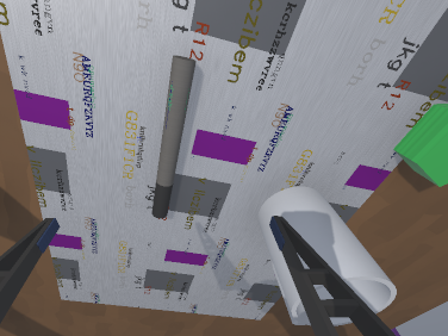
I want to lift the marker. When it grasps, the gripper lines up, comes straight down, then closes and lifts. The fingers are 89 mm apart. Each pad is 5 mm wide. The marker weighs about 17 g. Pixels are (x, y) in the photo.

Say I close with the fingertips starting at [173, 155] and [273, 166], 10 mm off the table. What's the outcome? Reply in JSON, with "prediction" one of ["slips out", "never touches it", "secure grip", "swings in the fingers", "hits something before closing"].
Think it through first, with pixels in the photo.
Way in: a finger hits the marker at [168, 160].
Answer: {"prediction": "hits something before closing"}
